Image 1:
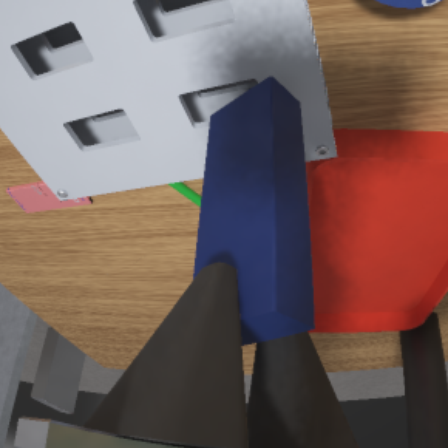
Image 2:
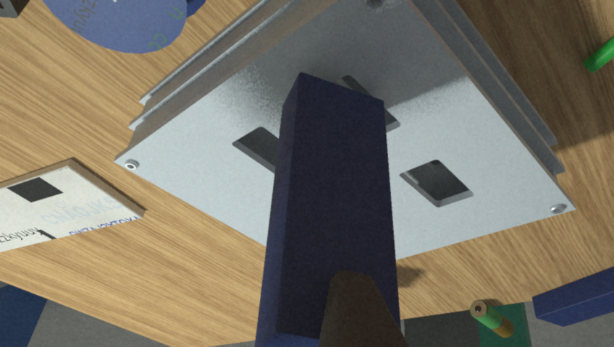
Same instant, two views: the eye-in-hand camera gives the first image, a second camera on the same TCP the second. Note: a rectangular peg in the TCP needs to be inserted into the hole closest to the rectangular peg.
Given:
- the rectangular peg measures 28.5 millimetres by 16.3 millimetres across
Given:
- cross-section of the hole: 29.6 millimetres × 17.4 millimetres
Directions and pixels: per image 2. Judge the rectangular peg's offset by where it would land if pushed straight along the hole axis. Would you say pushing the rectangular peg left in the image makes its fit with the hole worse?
Yes

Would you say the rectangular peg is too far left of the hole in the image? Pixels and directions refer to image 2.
Yes

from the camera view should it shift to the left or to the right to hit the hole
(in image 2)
to the right

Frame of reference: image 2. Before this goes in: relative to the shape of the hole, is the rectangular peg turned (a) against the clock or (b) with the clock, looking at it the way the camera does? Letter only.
a

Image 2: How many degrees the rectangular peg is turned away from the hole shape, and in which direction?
25.6° counterclockwise

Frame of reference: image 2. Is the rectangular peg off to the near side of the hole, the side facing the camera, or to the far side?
near

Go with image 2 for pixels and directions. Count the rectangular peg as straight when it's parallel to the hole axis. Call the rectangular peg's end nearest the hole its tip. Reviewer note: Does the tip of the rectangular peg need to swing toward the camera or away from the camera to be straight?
The tip needs to swing 2.5° toward the camera.

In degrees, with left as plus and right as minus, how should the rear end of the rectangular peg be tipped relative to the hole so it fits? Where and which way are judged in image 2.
+2.7°

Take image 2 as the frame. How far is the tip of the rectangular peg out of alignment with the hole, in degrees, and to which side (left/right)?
2.7 degrees, left
